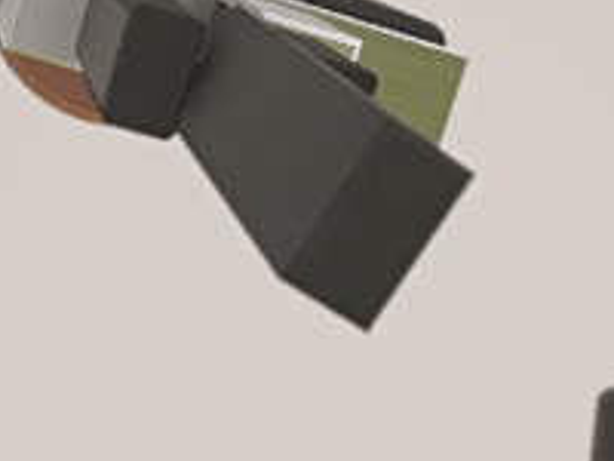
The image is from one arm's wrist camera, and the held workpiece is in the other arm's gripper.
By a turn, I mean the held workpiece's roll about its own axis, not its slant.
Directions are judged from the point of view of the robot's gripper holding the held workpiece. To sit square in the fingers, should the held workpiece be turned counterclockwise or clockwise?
clockwise
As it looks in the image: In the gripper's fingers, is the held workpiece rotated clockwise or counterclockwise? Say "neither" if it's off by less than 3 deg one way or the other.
clockwise
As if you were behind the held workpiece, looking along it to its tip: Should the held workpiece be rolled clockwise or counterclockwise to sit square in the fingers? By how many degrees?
clockwise, 16 deg
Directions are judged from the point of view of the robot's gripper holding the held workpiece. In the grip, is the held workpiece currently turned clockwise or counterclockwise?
counterclockwise
